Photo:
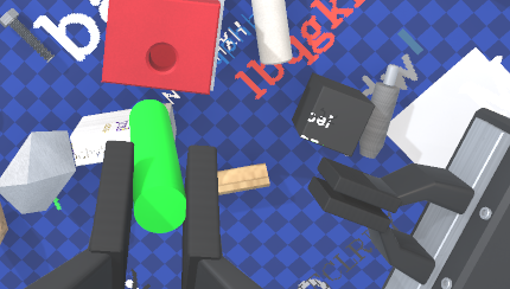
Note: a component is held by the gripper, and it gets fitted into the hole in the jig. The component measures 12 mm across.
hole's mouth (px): (162, 58)
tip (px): (149, 117)
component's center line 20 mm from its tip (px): (153, 148)
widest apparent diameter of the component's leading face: 40 px
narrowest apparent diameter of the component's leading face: 36 px
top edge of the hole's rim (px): (162, 45)
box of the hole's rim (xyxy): [148, 45, 176, 72]
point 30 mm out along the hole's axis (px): (157, 74)
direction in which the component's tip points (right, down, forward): [-0.07, -0.30, 0.95]
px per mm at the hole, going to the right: 2.3
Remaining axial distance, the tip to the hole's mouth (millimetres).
Can't tell exactly from nearly end-on: roughly 69 to 96 mm. A look from the side would help.
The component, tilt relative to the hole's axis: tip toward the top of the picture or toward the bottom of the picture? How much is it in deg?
7° up
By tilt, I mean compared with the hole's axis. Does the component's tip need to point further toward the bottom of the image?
Yes
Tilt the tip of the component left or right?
Right
